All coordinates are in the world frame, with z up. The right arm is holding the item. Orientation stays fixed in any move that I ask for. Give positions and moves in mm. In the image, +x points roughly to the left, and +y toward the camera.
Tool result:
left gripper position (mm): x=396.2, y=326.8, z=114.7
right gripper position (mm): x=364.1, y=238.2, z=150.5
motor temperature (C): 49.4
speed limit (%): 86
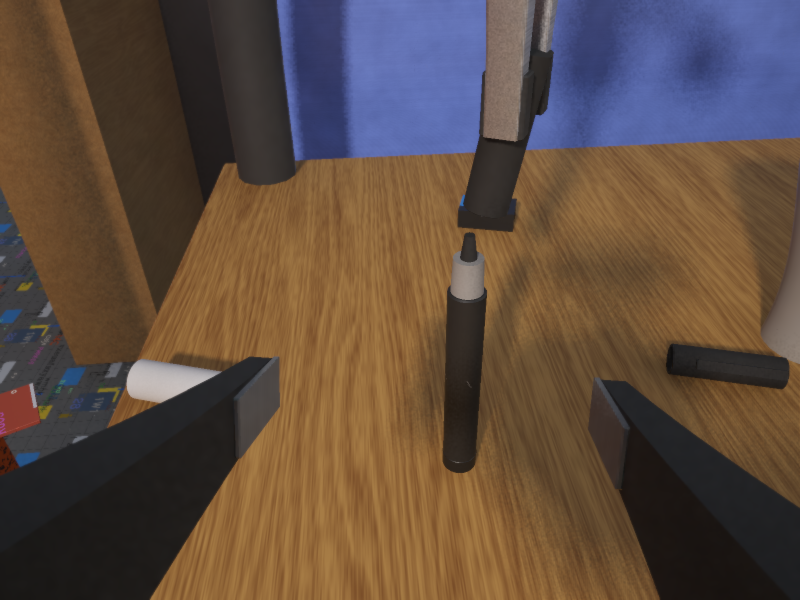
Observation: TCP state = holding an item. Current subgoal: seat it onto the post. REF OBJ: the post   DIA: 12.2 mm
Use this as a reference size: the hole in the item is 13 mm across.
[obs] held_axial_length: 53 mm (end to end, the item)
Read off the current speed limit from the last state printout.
86%
